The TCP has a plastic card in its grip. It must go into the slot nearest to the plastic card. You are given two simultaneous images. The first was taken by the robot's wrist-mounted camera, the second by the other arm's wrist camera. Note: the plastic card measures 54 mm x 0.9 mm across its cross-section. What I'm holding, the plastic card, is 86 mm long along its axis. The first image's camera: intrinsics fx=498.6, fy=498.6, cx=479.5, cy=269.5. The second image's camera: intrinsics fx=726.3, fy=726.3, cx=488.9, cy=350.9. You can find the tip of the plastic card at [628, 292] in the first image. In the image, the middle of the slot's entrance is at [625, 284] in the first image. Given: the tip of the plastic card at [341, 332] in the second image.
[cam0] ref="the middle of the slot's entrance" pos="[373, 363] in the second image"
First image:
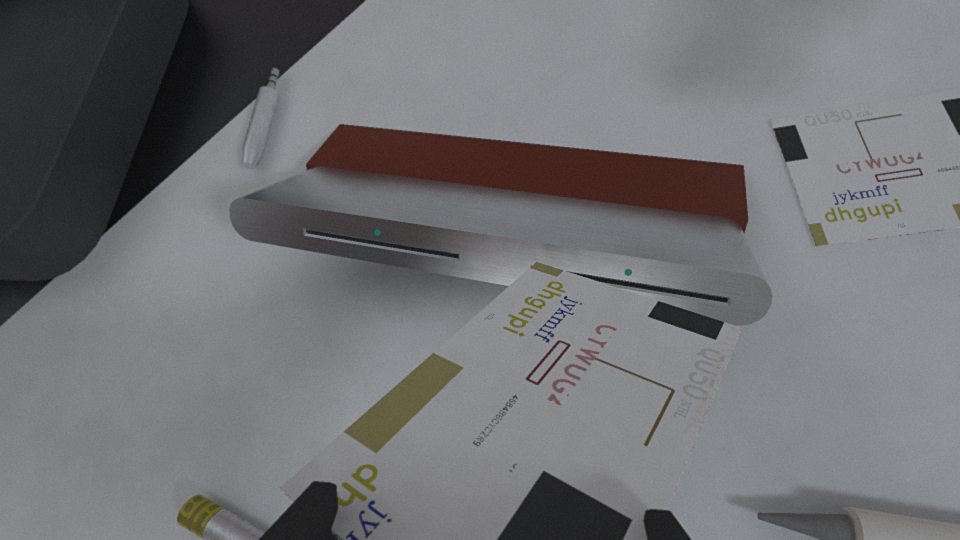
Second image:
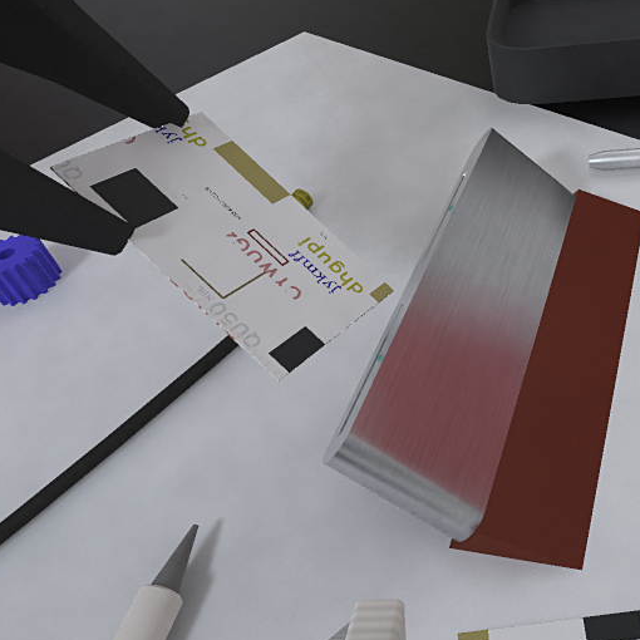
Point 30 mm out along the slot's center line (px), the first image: [621, 340]
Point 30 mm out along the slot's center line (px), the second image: [289, 309]
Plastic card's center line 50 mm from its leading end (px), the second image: [219, 218]
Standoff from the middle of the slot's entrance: 14.1 mm
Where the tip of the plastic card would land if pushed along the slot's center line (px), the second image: [380, 357]
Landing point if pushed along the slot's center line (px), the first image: [630, 269]

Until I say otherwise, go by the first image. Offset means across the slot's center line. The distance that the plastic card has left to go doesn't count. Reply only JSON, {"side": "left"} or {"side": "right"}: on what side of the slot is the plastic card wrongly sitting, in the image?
{"side": "right"}

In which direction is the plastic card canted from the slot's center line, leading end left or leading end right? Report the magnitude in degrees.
Right, 19 degrees

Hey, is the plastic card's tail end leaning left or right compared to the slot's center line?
Left

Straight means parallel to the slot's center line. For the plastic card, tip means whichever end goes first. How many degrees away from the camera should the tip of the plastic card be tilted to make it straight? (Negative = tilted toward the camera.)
6°

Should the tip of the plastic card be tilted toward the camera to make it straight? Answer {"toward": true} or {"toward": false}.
{"toward": false}

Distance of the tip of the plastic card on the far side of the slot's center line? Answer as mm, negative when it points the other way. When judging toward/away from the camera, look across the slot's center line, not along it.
-4.8
